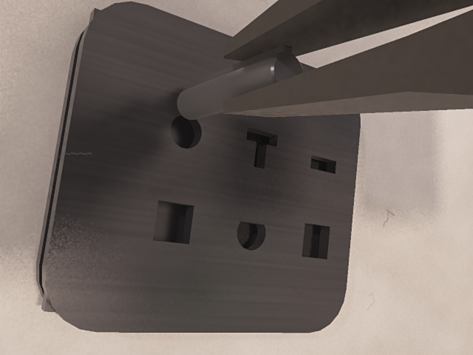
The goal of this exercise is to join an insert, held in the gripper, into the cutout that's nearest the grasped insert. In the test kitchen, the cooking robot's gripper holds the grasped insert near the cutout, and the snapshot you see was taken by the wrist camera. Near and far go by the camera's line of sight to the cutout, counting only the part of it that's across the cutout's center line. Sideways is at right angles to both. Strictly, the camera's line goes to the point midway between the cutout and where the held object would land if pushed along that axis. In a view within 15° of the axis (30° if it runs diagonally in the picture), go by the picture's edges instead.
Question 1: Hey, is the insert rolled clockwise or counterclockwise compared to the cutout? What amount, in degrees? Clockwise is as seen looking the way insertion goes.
counterclockwise, 10 degrees
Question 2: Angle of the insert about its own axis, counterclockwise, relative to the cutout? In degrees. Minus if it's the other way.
10
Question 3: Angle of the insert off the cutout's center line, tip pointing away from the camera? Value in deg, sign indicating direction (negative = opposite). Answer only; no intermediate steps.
-1
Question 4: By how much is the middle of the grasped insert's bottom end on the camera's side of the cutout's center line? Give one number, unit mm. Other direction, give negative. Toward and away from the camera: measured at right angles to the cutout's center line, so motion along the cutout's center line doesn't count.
-2.6
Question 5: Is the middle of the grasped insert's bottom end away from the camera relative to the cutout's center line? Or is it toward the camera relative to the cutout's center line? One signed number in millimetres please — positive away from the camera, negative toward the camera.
2.6
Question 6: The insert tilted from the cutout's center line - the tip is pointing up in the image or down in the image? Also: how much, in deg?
up, 2 degrees
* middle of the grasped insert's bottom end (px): [190, 104]
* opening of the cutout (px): [186, 131]
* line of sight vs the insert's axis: 29 degrees
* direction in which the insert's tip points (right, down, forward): [-0.55, 0.03, 0.84]
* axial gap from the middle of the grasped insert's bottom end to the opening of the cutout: 1.9 mm
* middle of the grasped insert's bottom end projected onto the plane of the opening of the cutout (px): [186, 106]
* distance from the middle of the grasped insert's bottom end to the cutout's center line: 6.5 mm
